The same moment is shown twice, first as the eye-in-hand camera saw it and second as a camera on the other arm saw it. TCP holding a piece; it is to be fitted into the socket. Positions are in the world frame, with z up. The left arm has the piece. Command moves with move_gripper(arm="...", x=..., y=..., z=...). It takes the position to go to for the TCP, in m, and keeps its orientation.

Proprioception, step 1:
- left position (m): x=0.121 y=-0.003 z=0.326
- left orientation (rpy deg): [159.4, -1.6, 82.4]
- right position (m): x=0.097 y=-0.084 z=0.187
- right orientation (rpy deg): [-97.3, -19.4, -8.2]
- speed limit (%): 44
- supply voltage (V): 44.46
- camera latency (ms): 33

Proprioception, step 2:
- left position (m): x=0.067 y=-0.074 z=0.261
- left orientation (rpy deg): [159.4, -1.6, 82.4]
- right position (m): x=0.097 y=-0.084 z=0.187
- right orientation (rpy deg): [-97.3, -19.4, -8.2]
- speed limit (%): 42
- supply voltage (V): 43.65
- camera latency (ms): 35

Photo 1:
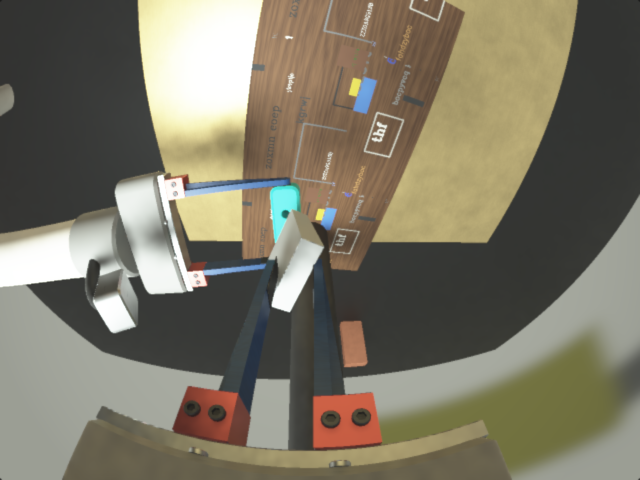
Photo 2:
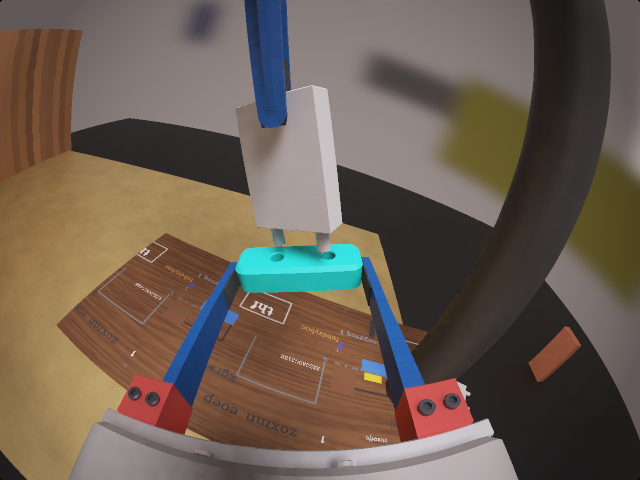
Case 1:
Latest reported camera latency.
35 ms

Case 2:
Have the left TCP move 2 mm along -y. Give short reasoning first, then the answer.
Now at x=0.067 y=-0.074 z=0.261
Move by x=0.000 y=-0.002 z=0.000
x: 0.067 + 0.000 = 0.067
y: -0.074 - 0.002 = -0.076
z: 0.261 + 0.000 = 0.261
Answer: move_gripper(arm="left", x=0.067, y=-0.076, z=0.261)
